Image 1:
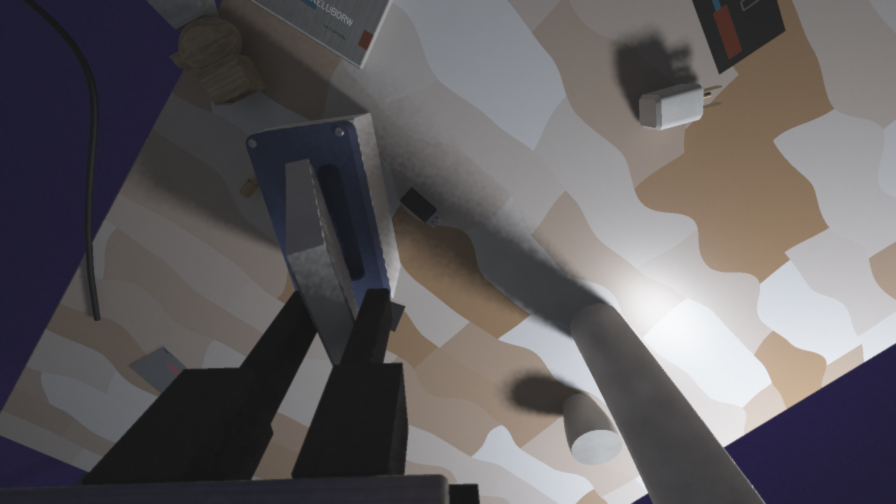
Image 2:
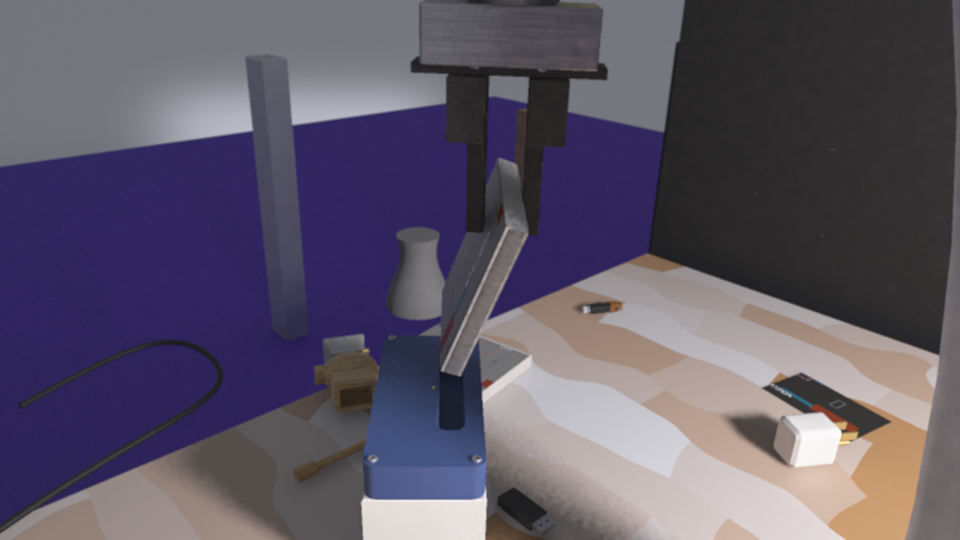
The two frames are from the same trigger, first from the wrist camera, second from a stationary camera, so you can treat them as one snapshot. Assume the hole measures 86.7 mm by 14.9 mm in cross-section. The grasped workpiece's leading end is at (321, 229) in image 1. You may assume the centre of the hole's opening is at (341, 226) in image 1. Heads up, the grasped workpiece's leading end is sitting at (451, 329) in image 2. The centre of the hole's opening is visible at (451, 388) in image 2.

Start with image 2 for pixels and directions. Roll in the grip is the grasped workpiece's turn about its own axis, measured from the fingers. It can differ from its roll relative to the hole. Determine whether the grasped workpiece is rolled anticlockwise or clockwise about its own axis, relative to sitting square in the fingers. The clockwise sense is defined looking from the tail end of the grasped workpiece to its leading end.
anticlockwise
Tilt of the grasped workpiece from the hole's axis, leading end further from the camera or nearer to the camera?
further
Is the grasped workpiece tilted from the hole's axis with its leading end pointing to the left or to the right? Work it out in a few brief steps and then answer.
Leading end at (451, 329)
50 mm back along its center line: (479, 266)
If it were straight, that would be at (452, 255)
The difference has a component of 27.0 px to the right
At about 1.67 px/mm, that's 27.0 / 1.67 = 16.2 mm
Its tail end leans asin(16.2 / 50) = 19° that way, so its leading end points to the left
Final answer: left
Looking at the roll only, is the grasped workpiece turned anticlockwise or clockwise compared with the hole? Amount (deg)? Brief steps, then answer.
Across its leading end, its midline runs from (441, 326) to (460, 331)
Matched to the hole, that would run from (441, 326) to (460, 332)
So it's rolled about 2° anticlockwise
Final answer: anticlockwise, 2°
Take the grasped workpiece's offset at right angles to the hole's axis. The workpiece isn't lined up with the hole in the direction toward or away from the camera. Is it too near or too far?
Too far
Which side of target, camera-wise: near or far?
Far.
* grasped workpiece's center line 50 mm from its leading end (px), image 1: (329, 272)
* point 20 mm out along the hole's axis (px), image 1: (334, 236)
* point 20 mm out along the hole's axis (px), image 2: (451, 360)
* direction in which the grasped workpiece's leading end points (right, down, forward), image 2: [-0.35, 0.79, 0.50]
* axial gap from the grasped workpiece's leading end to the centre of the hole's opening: 36.4 mm
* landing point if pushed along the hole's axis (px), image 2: (450, 378)
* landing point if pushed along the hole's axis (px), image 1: (337, 211)
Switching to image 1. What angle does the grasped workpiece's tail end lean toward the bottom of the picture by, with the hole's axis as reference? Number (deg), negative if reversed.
6
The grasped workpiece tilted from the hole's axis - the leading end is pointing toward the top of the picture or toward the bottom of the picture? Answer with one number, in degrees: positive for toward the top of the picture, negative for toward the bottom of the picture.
6
